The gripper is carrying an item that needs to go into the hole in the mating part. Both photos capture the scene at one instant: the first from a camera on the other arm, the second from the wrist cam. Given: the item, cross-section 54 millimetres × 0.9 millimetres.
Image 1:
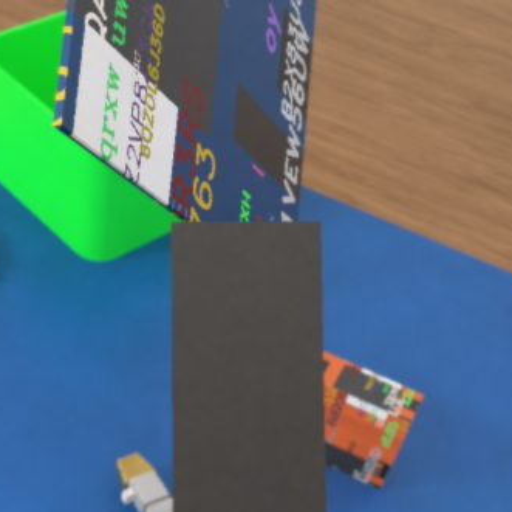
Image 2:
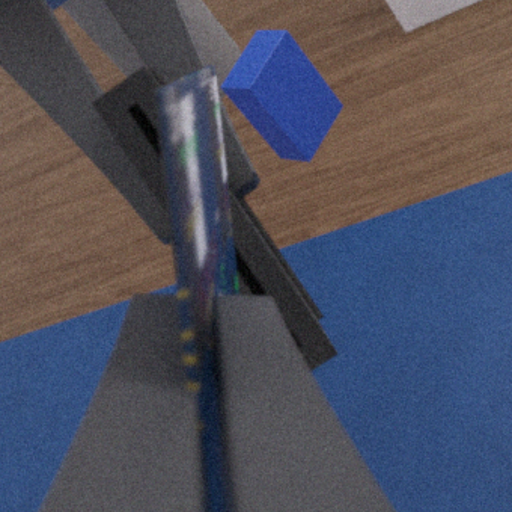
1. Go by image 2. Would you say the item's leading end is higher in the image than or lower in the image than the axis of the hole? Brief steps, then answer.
Tip at [228, 218], hole at [216, 229]
Gap along the axis ≈ 8.9 mm
Pushed straight in, it lands at [227, 213]
Its miss has a component of 16.1 px up in the image
Scale that way ≈ 5.34 px/mm
Offset = 16.1 / 5.34 = 3.0 mm
Answer: Higher
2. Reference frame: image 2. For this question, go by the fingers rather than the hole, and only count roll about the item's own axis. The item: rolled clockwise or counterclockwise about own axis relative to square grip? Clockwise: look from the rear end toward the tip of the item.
Counterclockwise
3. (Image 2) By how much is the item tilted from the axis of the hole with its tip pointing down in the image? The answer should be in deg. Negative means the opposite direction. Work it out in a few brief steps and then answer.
Tip at [228, 218]
50 mm back along its center line: [213, 289]
If it were straight, that would be at [242, 259]
The difference has a component of 30.8 px down in the image
At about 7.83 px/mm, that's 30.8 / 7.83 = 3.9 mm
Its rear end leans asin(3.9 / 50) = 4° that way, so its tip points up in the image
Answer: -4
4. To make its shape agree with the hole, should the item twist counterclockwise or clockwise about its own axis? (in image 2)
Counterclockwise
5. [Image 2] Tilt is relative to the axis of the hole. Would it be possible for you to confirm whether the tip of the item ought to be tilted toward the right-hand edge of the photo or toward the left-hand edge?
It ought to be tilted toward the left-hand edge.
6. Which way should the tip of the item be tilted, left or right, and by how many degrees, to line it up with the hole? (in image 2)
Left, 4 degrees
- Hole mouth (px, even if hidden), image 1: [228, 312]
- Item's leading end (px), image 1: [197, 230]
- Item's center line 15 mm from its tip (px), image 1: [209, 101]
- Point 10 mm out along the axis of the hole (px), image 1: [227, 224]
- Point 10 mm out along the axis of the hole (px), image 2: [217, 236]
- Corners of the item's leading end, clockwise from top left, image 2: [210, 73], [215, 72], [245, 356], [240, 356]
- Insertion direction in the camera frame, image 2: [0.04, -0.11, 0.99]
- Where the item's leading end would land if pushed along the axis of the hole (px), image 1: [197, 309]
